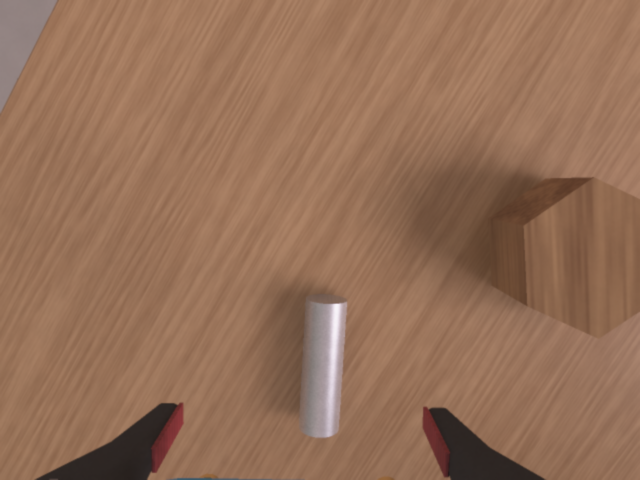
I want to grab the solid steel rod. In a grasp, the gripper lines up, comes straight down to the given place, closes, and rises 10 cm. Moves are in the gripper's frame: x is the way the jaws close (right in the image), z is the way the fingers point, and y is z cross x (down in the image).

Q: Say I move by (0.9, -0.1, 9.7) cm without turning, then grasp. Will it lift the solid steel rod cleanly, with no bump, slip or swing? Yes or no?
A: No

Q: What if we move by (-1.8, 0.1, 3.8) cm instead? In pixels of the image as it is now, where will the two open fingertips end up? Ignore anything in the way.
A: (163, 368) and (353, 371)

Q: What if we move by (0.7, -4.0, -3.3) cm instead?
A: (171, 316) and (490, 322)

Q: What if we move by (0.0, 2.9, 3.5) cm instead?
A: (209, 442) and (398, 445)
